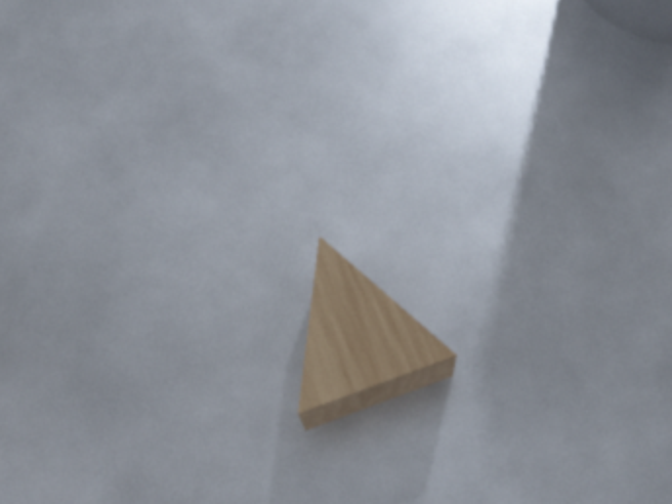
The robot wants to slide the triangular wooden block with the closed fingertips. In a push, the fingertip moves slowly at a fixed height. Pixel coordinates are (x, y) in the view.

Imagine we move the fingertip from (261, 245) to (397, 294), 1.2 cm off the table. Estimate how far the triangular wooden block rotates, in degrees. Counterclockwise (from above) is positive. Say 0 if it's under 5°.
-61
